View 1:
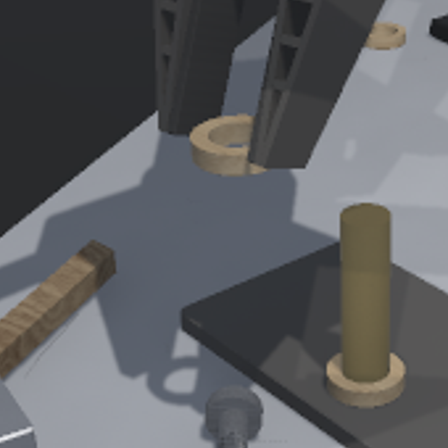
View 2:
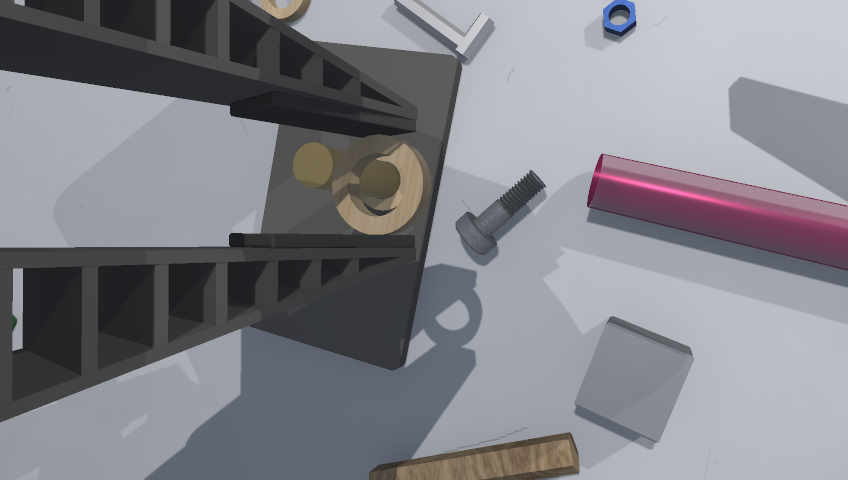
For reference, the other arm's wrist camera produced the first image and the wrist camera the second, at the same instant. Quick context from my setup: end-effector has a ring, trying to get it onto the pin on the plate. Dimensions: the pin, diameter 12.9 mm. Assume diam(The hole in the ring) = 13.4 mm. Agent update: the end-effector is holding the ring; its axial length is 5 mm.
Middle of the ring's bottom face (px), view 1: (239, 155)
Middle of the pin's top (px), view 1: (365, 215)
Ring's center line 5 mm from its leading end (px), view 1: (238, 135)
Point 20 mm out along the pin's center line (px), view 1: (366, 141)
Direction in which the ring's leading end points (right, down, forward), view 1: [0.01, 0.83, 0.56]
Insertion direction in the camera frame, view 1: [0.00, 0.83, 0.56]
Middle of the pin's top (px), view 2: (312, 165)
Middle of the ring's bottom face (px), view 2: (386, 186)
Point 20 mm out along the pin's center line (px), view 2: (270, 156)
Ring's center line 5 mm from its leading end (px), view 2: (376, 184)
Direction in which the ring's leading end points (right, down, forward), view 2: [0.36, -0.01, 0.93]
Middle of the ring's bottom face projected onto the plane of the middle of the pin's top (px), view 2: (429, 194)
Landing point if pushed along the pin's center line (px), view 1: (245, 259)

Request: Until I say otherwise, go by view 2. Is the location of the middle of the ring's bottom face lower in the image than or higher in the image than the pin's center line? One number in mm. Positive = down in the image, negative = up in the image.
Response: +2

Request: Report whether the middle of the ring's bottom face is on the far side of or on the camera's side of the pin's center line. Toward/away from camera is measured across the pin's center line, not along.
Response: Camera's side

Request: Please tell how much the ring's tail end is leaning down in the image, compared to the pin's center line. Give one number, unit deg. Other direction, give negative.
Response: 0
